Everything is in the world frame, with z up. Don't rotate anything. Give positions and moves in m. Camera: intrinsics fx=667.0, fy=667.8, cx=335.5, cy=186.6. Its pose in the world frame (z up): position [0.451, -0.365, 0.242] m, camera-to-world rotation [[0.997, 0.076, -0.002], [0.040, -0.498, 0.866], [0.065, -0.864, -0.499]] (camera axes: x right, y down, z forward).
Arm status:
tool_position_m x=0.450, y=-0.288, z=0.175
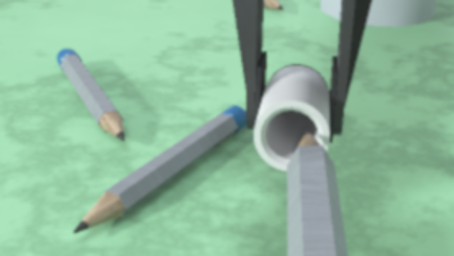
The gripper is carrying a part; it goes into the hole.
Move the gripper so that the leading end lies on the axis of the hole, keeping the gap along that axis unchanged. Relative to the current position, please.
x=-0.004, y=0.000, z=-0.002
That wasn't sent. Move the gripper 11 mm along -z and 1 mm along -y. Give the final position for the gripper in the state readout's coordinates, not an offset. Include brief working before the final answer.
Now at x=0.450, y=-0.288, z=0.175
Move by x=0.000, y=-0.001, z=-0.011
x: 0.450 + 0.000 = 0.450
y: -0.288 - 0.001 = -0.289
z: 0.175 - 0.011 = 0.164
=> x=0.450, y=-0.289, z=0.164
